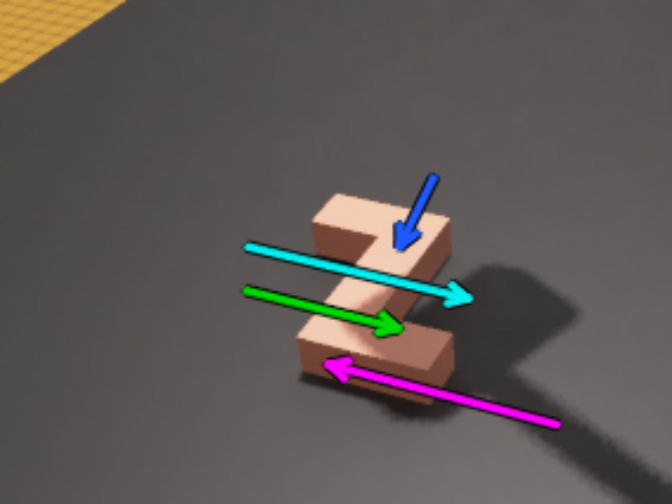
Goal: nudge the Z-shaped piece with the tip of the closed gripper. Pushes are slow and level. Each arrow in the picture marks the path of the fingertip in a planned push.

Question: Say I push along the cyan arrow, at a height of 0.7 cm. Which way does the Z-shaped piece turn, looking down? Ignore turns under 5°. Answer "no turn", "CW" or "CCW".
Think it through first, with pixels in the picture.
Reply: The push goes from (247, 246) to (468, 298).
In the picture, it goes mostly right.
The center of mass is at (379, 290).
The push's line passes above the center of mass.
Pushing right, above the center of mass, turns it clockwise.
Answer: CW
